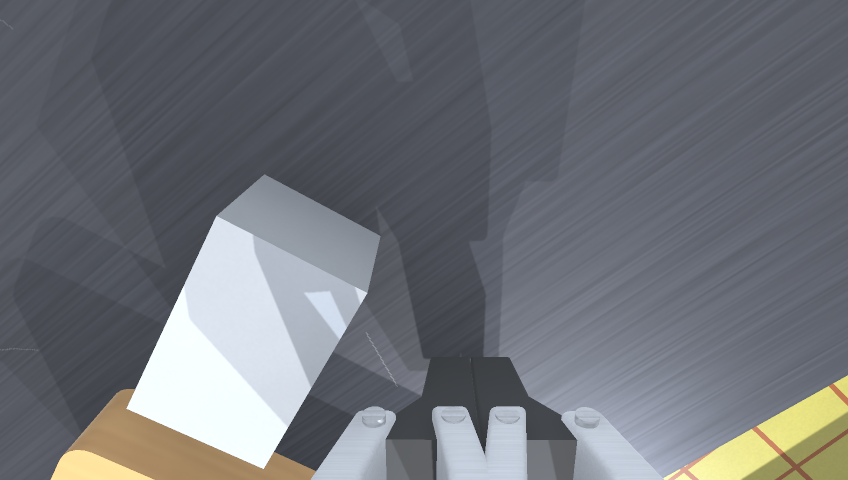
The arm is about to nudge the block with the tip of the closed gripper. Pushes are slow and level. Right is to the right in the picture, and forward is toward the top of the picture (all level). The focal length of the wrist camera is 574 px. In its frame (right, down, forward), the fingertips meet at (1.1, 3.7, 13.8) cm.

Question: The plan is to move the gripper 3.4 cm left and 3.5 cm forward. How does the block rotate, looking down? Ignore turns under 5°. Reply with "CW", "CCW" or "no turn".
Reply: CCW

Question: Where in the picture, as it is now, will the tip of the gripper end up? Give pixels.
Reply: (317, 260)
